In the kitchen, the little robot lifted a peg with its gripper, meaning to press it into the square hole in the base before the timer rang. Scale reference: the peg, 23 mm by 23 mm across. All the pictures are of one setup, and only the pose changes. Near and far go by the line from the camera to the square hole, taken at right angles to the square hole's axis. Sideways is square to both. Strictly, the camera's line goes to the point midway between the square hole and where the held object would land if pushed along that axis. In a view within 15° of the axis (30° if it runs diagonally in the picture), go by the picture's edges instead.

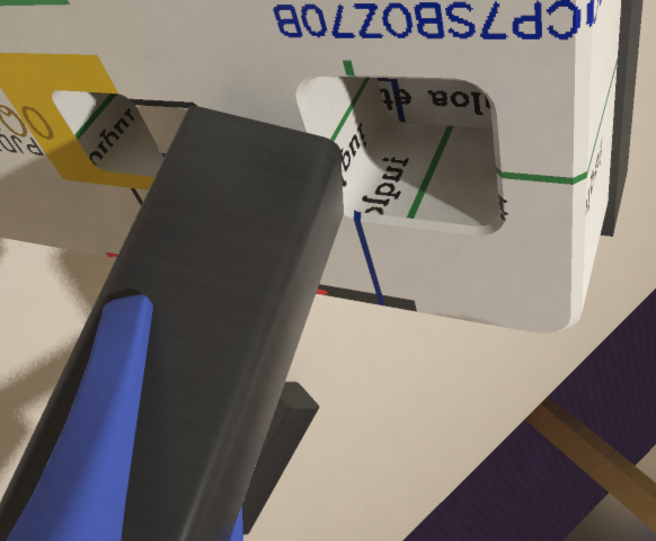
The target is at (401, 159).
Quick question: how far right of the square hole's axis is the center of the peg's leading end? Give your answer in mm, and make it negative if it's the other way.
-16.4

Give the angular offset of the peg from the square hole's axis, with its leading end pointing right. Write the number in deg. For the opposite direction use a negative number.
-7.7

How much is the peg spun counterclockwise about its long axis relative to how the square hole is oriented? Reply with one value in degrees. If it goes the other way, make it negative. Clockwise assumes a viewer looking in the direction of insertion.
-16.5

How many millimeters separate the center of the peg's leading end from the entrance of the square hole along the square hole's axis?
3.3 mm

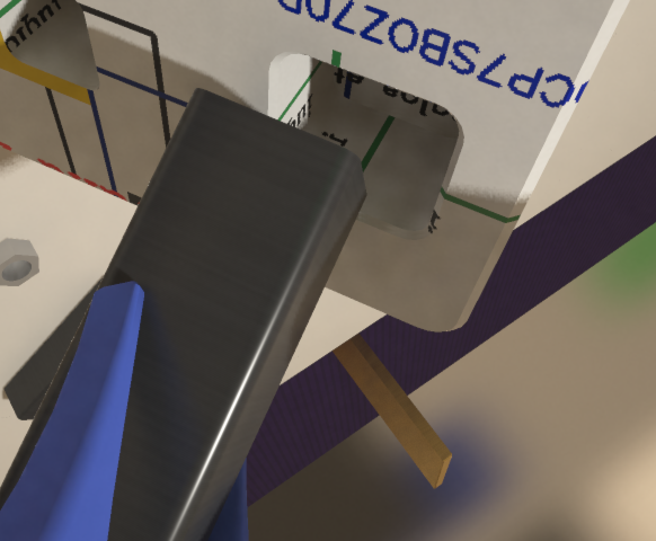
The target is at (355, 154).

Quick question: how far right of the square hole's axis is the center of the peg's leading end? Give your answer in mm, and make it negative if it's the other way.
-8.5

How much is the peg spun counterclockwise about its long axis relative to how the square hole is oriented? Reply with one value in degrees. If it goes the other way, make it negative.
-1.2

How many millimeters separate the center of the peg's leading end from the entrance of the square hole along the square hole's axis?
6.2 mm

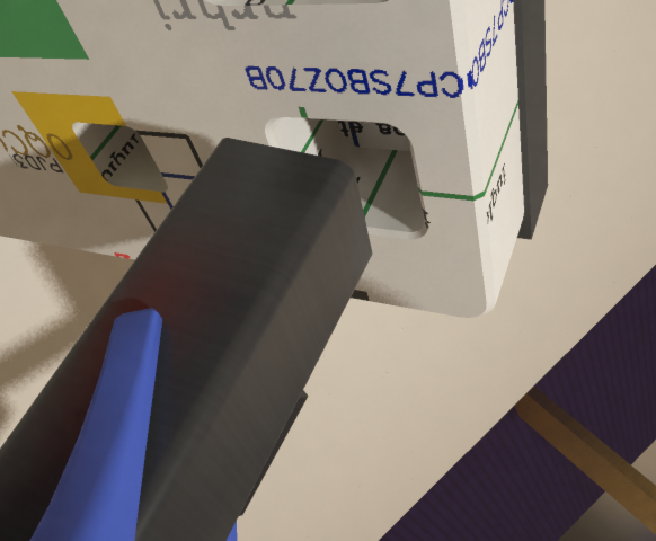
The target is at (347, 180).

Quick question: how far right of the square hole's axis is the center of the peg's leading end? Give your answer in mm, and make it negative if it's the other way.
-5.7

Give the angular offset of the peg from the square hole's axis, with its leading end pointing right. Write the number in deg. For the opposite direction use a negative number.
1.4

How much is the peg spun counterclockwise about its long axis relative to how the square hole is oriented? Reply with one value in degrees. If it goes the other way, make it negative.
-4.8

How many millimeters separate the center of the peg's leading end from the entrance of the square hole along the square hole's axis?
16.3 mm
